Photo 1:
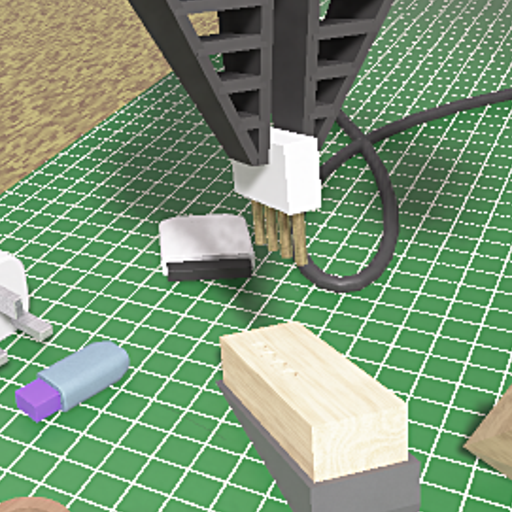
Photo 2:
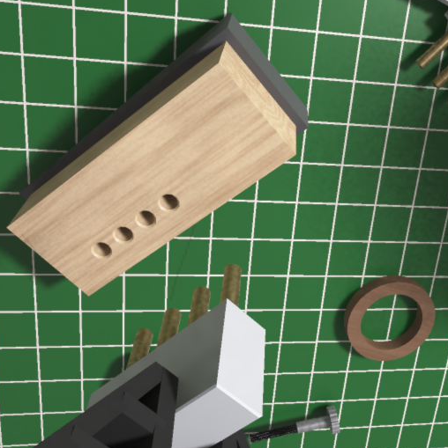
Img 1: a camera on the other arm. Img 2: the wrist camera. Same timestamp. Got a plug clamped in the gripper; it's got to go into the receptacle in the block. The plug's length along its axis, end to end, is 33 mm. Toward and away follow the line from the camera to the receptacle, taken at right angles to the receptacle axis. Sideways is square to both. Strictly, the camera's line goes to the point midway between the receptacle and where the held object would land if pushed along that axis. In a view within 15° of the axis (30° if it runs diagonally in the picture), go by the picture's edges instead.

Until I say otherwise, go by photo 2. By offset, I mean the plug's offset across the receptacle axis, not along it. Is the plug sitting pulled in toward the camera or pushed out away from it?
Pulled in toward the camera, 16.4 mm.
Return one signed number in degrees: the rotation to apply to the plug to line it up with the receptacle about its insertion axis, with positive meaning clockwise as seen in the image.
3.5
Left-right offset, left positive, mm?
-16.0 mm
